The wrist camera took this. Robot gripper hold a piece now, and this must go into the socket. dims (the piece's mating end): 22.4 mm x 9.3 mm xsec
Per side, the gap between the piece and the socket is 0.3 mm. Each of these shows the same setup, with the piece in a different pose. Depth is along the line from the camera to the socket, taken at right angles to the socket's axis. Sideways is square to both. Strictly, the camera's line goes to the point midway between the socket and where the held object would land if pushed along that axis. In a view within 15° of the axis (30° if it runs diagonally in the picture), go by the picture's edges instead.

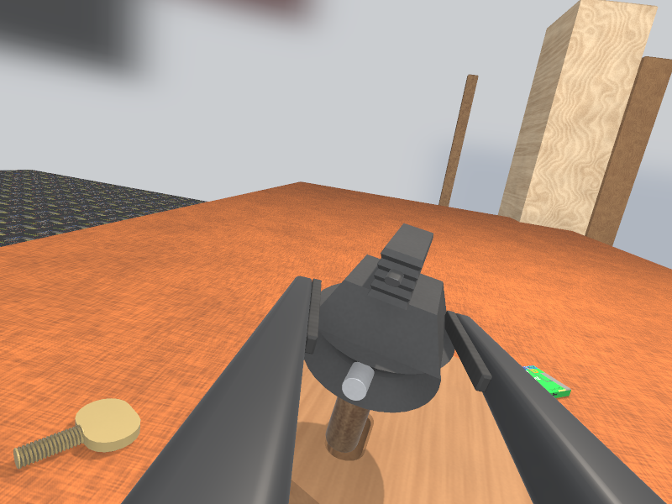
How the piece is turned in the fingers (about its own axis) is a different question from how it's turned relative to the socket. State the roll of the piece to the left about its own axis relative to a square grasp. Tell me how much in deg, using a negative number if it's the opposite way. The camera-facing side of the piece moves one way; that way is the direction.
19
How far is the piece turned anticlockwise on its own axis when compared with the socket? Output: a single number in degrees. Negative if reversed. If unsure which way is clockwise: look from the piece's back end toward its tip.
-1
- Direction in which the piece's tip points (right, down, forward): [-0.25, 0.91, 0.34]

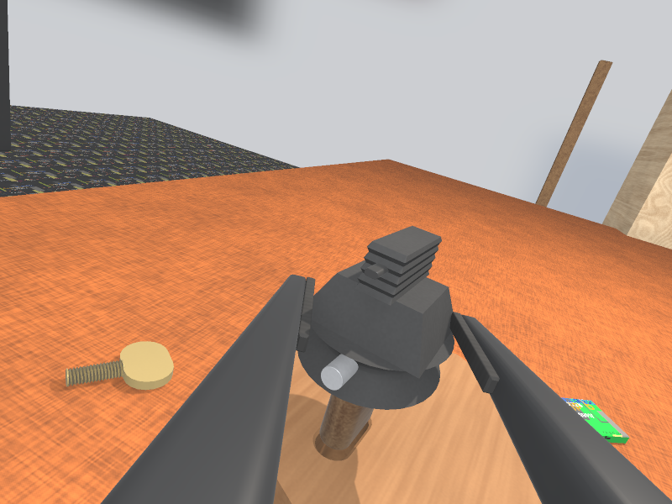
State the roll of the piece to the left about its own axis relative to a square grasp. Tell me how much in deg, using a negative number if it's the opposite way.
30
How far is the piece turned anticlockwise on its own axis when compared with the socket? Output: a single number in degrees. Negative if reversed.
0
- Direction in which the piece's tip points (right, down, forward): [-0.25, 0.91, 0.34]

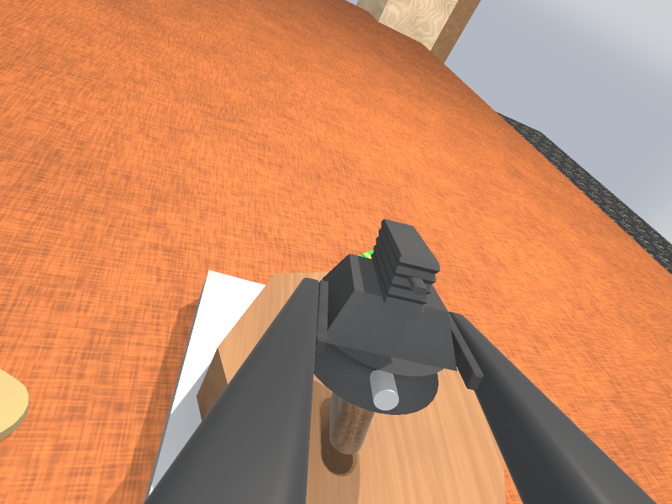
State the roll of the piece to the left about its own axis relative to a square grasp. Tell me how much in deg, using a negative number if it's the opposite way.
-1
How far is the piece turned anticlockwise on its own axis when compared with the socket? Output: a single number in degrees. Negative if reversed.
-9
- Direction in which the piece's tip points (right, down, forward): [-0.25, 0.91, 0.34]

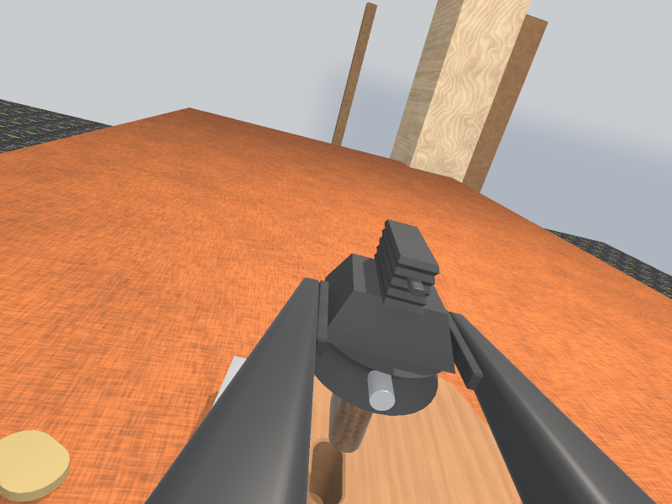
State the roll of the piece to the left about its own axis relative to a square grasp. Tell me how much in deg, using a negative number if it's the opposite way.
1
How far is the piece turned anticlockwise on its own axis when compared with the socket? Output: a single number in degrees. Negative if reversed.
0
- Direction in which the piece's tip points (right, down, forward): [-0.26, 0.90, 0.36]

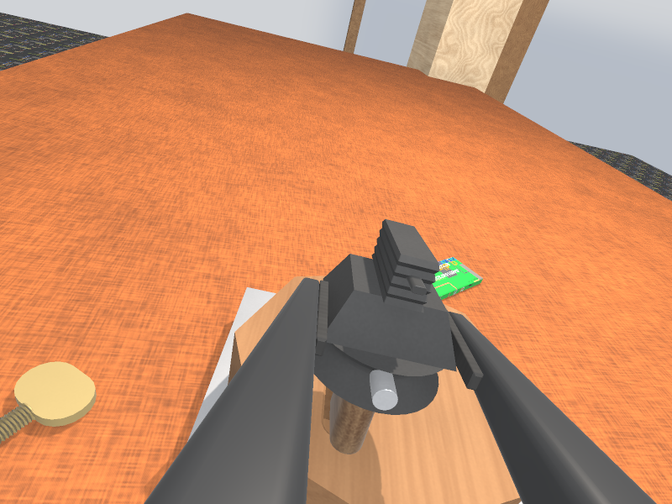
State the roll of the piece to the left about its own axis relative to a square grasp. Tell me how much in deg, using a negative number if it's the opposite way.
0
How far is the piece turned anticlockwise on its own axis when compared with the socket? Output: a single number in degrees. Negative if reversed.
0
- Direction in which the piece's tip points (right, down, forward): [-0.25, 0.91, 0.34]

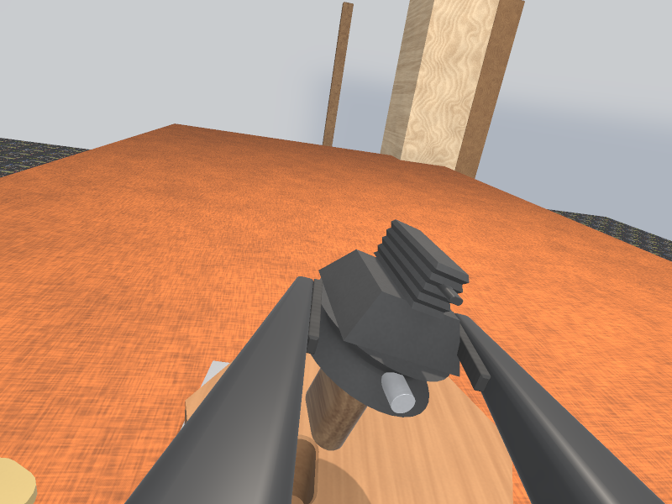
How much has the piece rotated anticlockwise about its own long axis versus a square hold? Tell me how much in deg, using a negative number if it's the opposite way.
12
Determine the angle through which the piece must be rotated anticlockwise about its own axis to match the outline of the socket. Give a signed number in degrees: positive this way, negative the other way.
-12
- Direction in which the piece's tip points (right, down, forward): [-0.45, 0.84, 0.30]

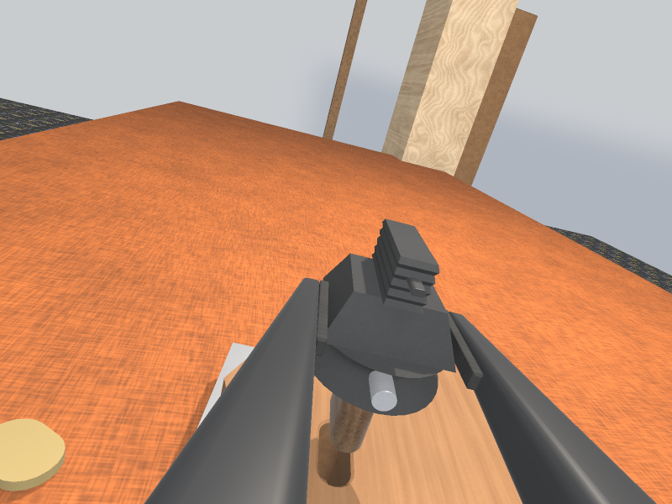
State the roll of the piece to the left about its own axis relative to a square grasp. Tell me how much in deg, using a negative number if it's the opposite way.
0
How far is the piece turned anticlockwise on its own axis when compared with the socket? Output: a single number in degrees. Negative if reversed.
0
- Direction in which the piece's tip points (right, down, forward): [-0.25, 0.90, 0.36]
